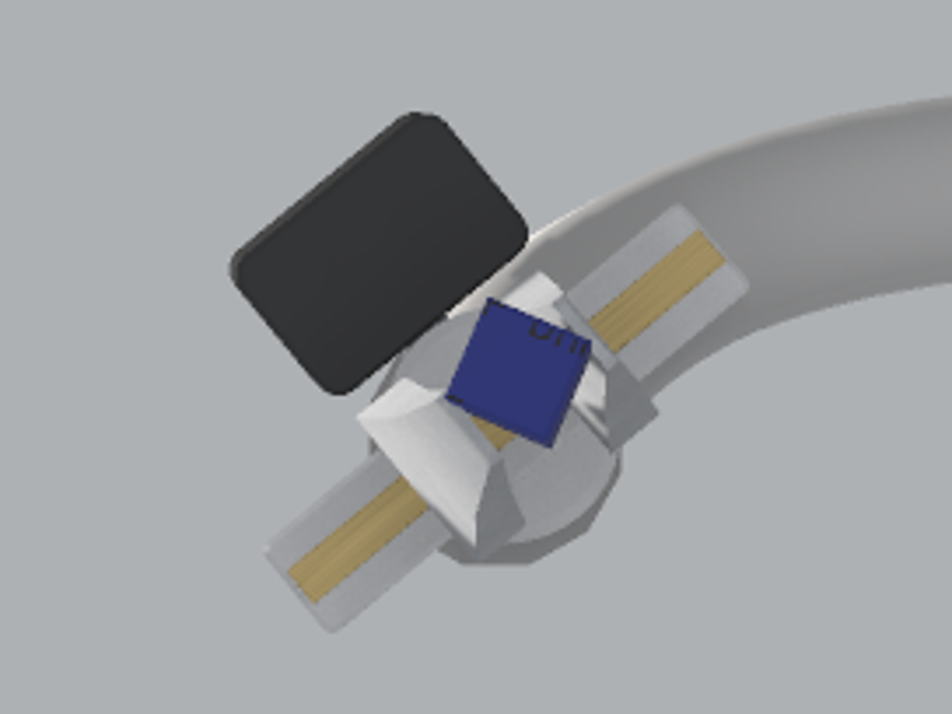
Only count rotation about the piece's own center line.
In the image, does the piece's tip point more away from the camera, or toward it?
toward
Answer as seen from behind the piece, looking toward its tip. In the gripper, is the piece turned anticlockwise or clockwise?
clockwise
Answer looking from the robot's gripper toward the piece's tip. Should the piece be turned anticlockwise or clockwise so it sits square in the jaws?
anticlockwise
